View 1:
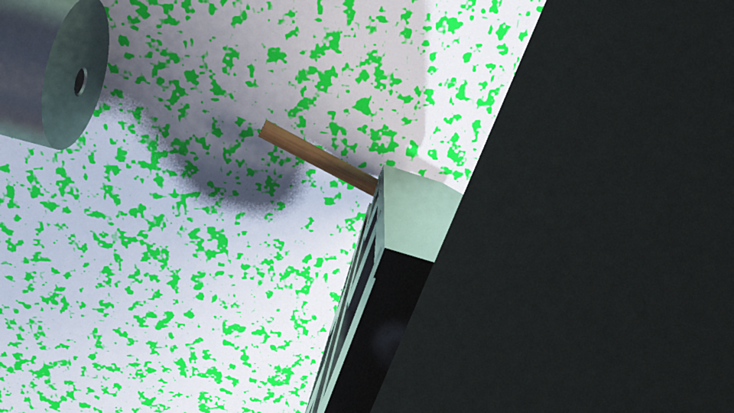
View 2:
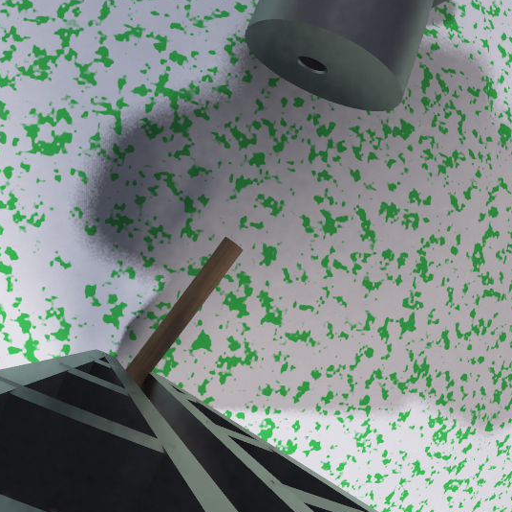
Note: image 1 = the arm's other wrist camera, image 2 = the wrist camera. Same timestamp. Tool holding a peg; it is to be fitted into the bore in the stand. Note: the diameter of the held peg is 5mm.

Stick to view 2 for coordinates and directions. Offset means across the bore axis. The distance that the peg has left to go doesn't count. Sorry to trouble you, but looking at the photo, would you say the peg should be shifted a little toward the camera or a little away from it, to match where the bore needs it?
toward
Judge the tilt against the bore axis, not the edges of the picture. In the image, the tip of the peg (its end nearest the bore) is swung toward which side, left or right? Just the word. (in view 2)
right
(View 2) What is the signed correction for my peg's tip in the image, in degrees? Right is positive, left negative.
-12°
